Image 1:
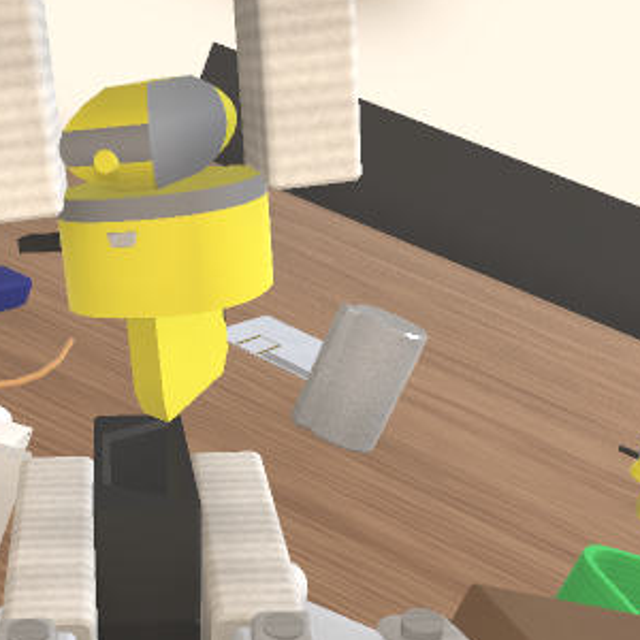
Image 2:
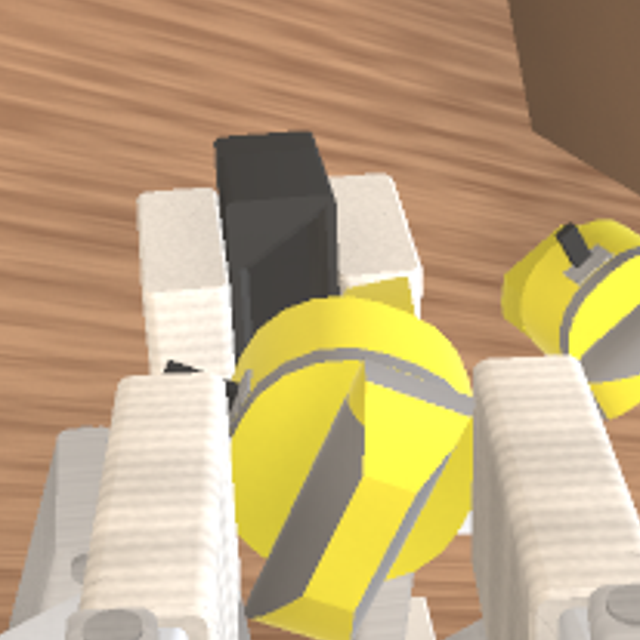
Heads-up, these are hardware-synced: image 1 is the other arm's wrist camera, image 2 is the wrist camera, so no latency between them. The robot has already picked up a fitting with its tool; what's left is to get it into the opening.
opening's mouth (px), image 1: [141, 456]
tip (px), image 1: [180, 395]
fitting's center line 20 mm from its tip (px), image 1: [166, 250]
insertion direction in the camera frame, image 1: [0.03, 0.94, 0.33]
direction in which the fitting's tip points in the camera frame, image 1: [0.12, 0.93, 0.34]
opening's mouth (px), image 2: [288, 338]
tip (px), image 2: [340, 346]
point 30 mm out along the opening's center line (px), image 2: [316, 464]
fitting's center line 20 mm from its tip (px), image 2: [348, 432]
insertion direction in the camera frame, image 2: [-0.11, -0.46, 0.88]
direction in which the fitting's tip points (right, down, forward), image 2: [-0.02, -0.47, 0.88]
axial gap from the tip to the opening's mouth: 8 mm
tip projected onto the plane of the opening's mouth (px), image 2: [332, 318]
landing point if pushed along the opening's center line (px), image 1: [181, 449]
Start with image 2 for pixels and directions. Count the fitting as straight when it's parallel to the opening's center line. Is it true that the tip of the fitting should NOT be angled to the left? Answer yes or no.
no
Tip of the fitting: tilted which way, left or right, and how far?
5.0° to the right
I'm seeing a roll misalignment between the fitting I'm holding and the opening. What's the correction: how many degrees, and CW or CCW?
24.7° CCW
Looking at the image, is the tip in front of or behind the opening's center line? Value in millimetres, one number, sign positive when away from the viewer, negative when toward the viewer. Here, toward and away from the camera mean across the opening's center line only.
-1
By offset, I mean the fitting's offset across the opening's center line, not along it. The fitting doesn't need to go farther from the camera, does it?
Yes, it does.
